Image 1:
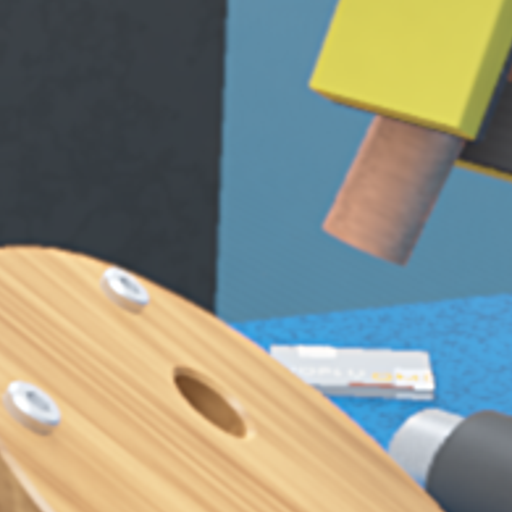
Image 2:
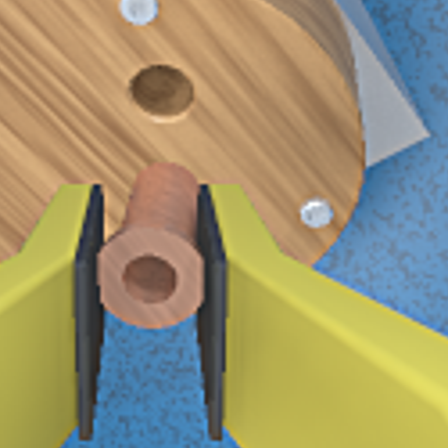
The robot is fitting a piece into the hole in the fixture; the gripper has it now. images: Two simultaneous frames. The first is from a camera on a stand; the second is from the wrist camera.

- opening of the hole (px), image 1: (213, 402)
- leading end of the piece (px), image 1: (364, 247)
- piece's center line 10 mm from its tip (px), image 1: (399, 172)
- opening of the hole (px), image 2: (162, 94)
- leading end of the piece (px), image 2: (166, 194)
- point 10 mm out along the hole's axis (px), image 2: (156, 128)
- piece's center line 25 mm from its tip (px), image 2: (151, 270)
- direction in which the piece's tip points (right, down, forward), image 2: [0.09, -0.33, 0.94]
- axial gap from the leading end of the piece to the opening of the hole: 27 mm
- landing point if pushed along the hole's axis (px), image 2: (180, 95)
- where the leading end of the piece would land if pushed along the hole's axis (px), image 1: (230, 405)
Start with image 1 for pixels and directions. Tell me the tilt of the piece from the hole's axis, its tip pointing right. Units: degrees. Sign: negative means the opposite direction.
14.7
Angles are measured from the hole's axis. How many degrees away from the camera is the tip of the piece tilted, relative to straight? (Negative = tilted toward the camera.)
-11.5°
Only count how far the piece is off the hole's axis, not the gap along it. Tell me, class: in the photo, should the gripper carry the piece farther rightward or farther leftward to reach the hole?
It should carry it farther leftward.
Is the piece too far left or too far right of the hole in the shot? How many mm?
Right, 2 mm
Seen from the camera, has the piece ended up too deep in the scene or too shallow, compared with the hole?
Too deep
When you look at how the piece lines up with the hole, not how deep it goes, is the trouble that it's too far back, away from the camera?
Yes
